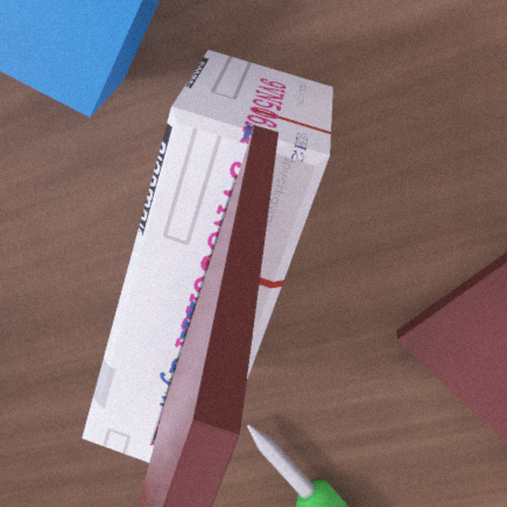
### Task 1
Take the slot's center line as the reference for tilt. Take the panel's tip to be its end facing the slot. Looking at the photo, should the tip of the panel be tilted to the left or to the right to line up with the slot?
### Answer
To the right.
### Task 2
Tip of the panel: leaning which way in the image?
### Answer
Left
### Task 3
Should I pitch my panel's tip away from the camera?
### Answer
Yes.
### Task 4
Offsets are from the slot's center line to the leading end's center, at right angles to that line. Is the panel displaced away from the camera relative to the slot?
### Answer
No
